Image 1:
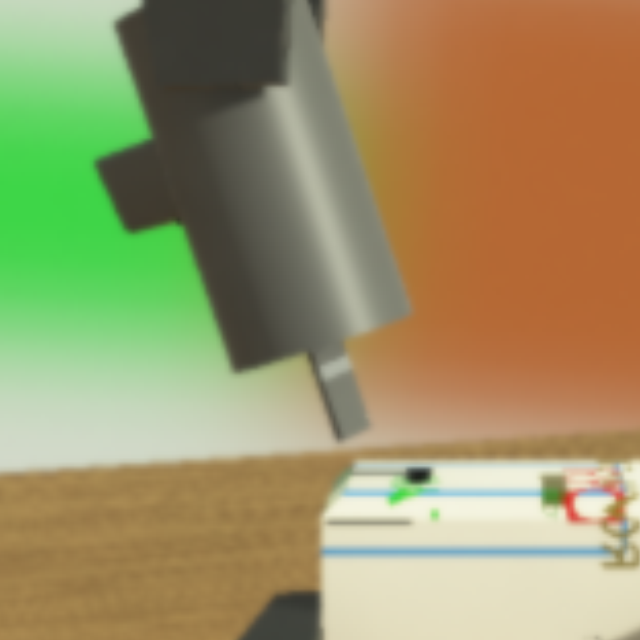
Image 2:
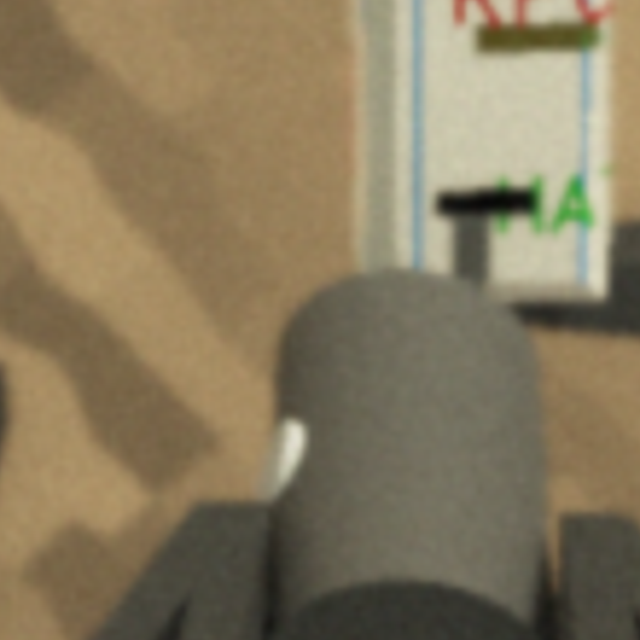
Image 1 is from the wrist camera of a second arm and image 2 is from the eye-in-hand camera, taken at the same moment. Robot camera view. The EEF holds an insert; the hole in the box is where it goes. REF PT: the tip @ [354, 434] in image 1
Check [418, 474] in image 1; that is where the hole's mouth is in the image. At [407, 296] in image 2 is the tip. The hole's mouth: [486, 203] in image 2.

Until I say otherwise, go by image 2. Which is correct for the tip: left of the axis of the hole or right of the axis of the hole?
Left
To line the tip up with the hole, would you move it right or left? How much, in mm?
Right, 6.3 mm
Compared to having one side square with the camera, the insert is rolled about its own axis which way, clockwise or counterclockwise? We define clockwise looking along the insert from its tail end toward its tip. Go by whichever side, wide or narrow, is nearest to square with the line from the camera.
Clockwise
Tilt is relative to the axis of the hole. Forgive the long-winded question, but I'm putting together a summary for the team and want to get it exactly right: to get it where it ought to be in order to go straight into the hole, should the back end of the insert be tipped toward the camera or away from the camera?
Toward
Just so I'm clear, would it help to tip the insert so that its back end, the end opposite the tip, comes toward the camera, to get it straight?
Yes
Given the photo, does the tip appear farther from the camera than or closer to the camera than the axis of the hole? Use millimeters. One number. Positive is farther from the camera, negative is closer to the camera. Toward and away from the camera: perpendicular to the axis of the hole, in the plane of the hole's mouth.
3.4
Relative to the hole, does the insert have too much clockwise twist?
Yes.
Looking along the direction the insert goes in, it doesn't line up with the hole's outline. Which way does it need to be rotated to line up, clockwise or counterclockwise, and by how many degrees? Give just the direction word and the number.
counterclockwise 21
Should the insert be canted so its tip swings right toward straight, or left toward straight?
Left
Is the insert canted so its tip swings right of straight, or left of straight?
Right
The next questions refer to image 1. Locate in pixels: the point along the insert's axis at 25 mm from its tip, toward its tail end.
[248, 123]
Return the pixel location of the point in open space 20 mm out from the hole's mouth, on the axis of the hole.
[416, 207]
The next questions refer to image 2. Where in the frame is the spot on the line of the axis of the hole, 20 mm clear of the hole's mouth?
[523, 298]
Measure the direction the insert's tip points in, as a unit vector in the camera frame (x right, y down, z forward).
[0.01, -0.60, 0.80]
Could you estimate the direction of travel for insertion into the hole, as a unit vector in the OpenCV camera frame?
[-0.06, -0.32, 0.95]
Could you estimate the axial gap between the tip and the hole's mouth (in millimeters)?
2.2 mm
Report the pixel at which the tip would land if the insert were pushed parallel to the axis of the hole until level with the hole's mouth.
[404, 286]
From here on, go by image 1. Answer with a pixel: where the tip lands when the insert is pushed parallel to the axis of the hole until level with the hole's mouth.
[355, 462]
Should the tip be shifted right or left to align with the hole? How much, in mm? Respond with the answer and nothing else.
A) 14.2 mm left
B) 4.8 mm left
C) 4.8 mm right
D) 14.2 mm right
C
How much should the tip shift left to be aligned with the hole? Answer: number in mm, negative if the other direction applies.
-4.8
